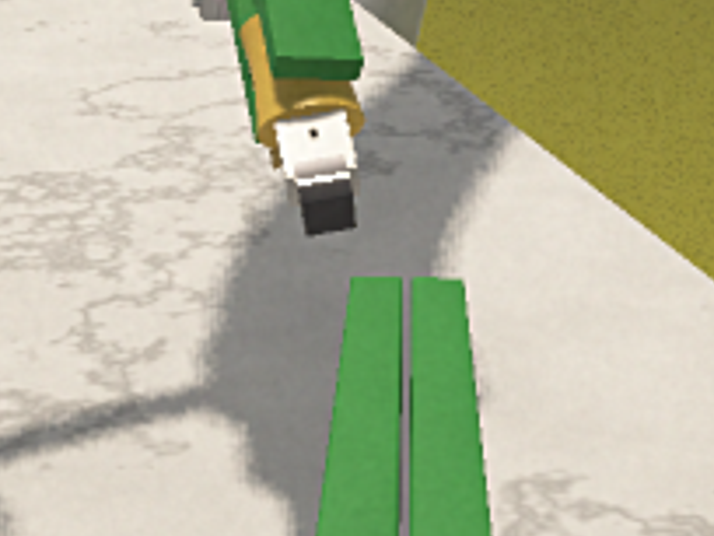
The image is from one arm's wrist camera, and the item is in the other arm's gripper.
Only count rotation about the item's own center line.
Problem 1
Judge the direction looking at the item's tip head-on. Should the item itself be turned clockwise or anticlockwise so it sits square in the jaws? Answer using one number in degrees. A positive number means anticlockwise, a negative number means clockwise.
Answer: -16.7
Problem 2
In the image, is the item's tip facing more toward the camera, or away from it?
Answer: Toward
